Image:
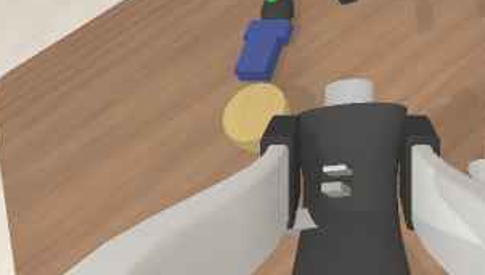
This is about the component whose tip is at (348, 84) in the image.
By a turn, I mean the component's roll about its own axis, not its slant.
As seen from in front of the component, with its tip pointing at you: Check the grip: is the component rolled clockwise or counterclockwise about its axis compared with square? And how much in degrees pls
clockwise, 18.9°
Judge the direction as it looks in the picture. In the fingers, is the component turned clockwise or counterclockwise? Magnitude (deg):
counterclockwise, 18.9°
